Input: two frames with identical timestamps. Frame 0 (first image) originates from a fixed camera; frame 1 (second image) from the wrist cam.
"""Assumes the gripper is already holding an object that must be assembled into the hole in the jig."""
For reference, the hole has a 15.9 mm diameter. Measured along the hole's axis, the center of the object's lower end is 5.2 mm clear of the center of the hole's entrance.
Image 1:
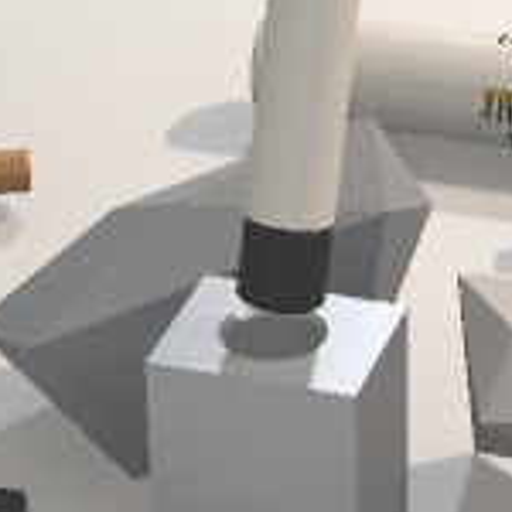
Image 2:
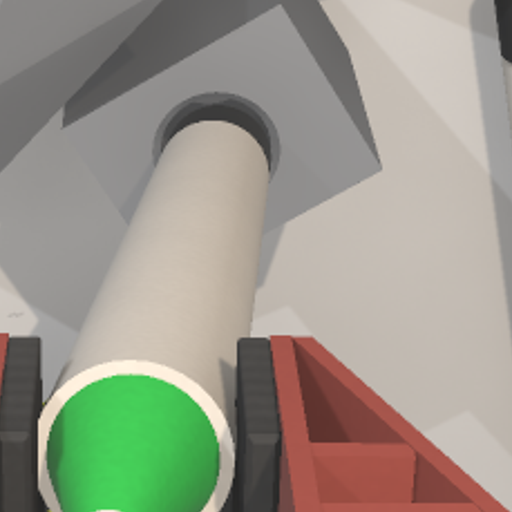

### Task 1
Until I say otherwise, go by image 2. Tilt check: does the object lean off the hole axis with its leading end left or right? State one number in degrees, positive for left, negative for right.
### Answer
-4

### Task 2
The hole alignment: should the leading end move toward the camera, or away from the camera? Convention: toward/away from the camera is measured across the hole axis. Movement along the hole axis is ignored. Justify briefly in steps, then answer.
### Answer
Image 2: leading end at [218, 156], hole at [216, 151]
Image 1: leading end at [279, 301], hole at [272, 331]
Let g be the gap along the axis, d the offset away from image 2's camera, and s the offset to the right in image 2
s ≈ 0.3 mm
In image 2 it looks 0.7 mm out along the axis: 0.4 g + 0.91 d = 0.7
In image 1 it looks 4.9 mm out along the axis: 0.86 g - 0.36 d - 0.37 s = 4.9
Solving: g = 5.2 mm, d = -1.5 mm
Final answer: away

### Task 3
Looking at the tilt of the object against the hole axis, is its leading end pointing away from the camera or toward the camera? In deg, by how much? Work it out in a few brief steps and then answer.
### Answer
Leading end at [218, 156]
50 mm back along its center line: [196, 233]
If it were straight, that would be at [234, 331]
The difference has a component of 94.4 px toward the camera
At about 7.73 px/mm, that's 94.4 / 7.73 = 12.2 mm
Its rear end leans asin(12.2 / 50) = 14° that way, so its leading end points away from the camera
Final answer: 14° away
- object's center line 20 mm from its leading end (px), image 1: [292, 185]
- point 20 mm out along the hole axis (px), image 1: [270, 226]
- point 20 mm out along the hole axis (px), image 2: [221, 212]
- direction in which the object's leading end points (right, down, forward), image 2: [0.09, -0.19, 0.98]
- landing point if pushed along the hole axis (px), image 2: [217, 141]
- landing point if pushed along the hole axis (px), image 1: [280, 328]
